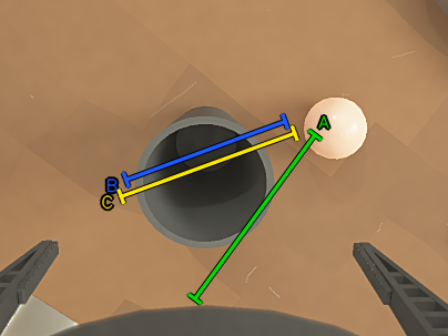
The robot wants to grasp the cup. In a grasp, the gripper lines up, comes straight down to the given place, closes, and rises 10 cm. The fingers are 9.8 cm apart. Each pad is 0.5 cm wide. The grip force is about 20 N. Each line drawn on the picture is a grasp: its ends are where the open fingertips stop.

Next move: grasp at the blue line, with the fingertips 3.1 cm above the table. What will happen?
It's held firmly, and lifts cleanly.
